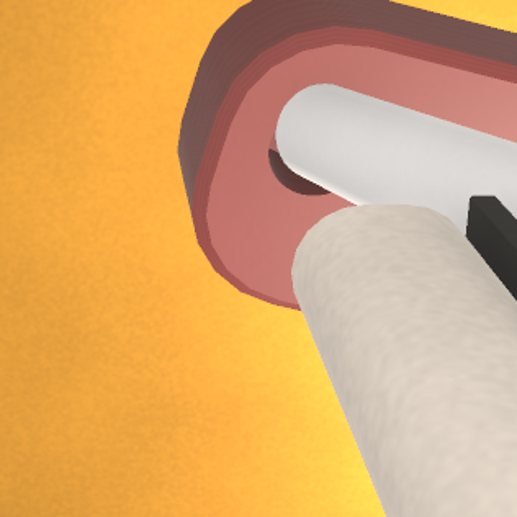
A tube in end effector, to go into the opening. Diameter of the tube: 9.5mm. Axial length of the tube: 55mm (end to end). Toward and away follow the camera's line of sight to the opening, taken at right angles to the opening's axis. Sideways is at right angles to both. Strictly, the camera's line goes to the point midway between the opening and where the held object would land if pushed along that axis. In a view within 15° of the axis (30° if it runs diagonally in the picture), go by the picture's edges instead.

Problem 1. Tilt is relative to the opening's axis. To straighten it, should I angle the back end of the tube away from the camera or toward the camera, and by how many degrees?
Away from the camera, 4 degrees
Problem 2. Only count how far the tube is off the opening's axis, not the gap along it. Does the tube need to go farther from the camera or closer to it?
Farther from the camera, by 2.4 mm.
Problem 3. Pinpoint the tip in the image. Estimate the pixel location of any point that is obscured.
(321, 131)
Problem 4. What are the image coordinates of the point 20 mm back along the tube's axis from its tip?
(427, 176)
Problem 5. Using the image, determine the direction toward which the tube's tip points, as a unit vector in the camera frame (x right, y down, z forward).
[-0.22, -0.14, 0.96]
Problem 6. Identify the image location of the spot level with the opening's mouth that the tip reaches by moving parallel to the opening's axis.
(318, 125)
